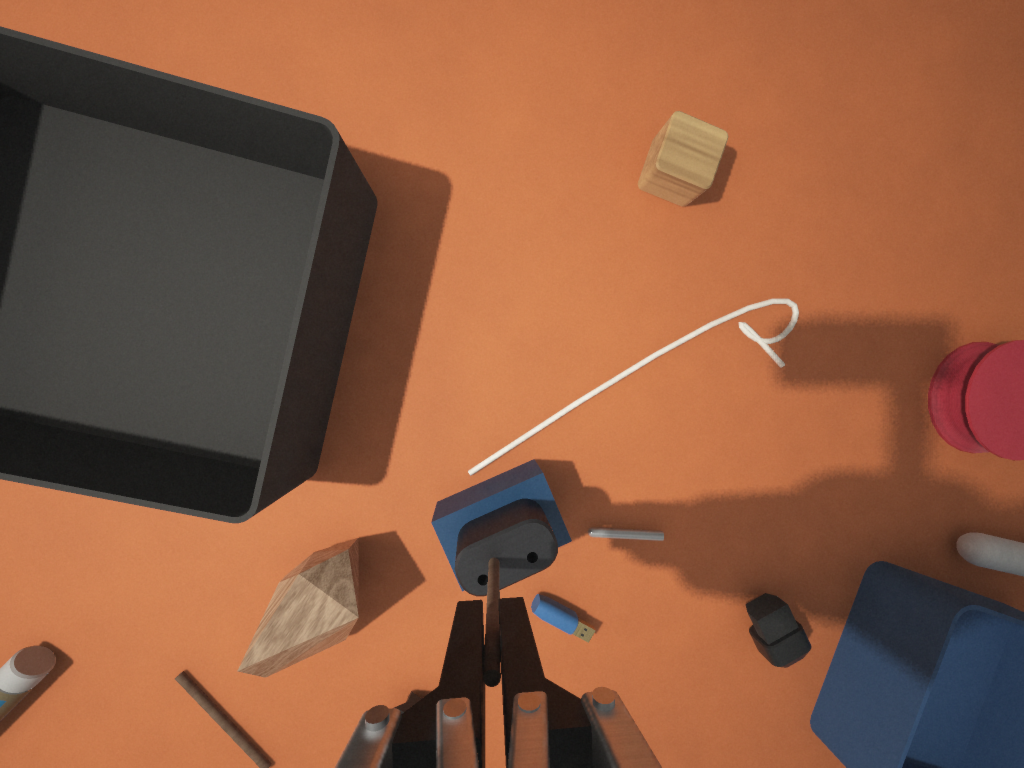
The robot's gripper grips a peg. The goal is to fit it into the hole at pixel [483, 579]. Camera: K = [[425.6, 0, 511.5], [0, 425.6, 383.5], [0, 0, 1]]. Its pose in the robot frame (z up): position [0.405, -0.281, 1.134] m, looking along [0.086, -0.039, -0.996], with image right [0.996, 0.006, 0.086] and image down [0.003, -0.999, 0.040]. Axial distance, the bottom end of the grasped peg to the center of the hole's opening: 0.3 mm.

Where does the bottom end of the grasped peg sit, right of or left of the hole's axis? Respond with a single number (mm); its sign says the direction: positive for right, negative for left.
+5.0
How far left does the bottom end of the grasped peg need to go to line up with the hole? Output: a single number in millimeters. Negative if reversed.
+5.0
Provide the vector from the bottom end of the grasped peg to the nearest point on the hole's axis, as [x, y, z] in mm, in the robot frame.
[-4.6, -7.4, 0.0]
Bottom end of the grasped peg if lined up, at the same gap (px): x=483, y=580
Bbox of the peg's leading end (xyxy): [488, 557, 499, 568]
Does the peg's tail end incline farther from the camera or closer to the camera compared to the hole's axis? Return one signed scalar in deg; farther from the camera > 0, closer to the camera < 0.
-3
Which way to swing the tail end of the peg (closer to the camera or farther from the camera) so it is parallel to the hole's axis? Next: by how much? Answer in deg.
Farther, 3 deg
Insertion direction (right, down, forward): [-0.09, -0.04, 1.00]
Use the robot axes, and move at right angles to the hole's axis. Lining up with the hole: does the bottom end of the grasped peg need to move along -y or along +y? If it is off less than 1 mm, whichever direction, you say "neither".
-y
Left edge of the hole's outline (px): x=477, y=580
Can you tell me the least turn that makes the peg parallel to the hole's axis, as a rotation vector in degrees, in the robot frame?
[2, 3, 0]
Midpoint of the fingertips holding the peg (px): x=491, y=636
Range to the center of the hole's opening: 19.9 cm
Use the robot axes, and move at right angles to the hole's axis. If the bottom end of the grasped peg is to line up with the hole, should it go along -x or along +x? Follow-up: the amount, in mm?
-x, 4.6 mm
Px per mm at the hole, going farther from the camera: 2.3
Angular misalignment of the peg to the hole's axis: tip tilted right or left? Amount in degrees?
Right, 3 deg
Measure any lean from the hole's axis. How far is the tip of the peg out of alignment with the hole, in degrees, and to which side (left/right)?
3 degrees, right
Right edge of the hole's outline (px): x=488, y=579
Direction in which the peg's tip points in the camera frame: [-0.03, 0.00, 1.00]
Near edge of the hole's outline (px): x=482, y=574
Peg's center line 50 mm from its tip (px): x=492, y=630
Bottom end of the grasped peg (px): x=494, y=562
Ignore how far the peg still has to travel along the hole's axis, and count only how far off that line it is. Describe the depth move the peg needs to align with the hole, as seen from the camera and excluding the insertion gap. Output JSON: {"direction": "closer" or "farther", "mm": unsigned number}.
{"direction": "farther", "mm": 7.0}
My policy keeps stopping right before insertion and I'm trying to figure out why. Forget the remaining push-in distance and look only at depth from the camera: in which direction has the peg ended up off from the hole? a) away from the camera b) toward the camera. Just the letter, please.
b
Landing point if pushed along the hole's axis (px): x=494, y=562
